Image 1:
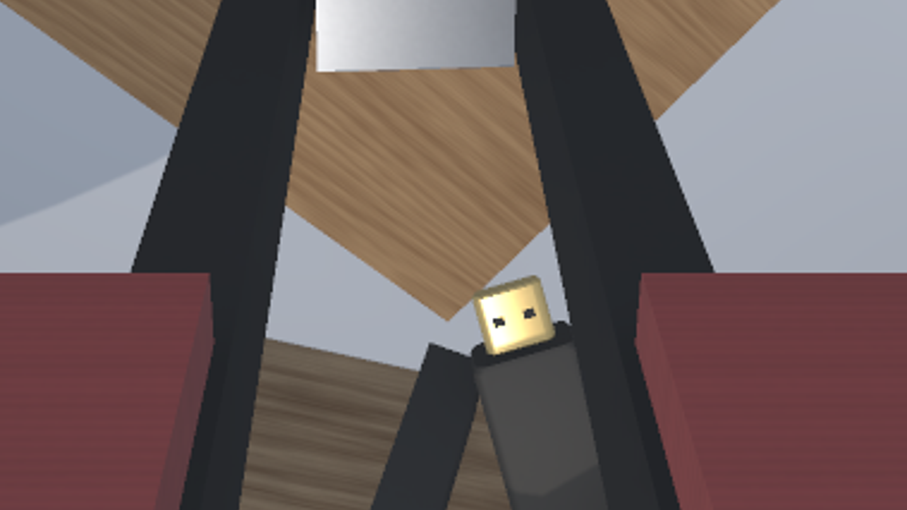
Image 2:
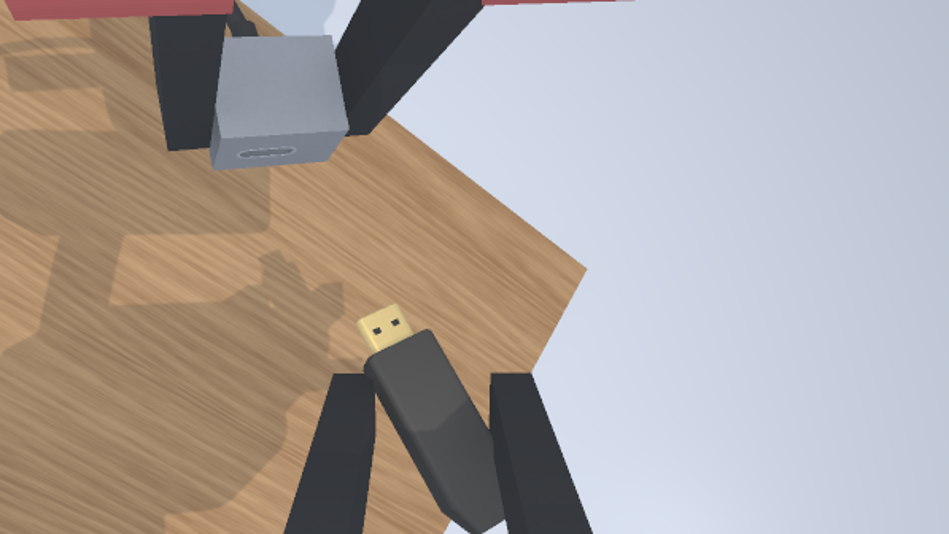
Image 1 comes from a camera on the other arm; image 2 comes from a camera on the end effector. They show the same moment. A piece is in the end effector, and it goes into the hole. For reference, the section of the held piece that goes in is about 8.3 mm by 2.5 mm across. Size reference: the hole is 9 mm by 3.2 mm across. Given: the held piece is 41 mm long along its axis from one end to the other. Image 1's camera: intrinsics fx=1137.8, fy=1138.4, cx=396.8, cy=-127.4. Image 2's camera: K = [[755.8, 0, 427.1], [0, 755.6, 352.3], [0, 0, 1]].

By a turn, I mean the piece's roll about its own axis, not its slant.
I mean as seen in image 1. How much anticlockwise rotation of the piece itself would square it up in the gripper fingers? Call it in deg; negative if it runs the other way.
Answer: -15.8

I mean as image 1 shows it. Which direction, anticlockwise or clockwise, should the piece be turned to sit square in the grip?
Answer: Clockwise

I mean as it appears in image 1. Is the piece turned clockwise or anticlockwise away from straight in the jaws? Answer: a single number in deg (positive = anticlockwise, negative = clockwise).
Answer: 15.8

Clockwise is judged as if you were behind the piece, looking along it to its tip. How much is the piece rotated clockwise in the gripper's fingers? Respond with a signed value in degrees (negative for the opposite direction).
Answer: 15.8
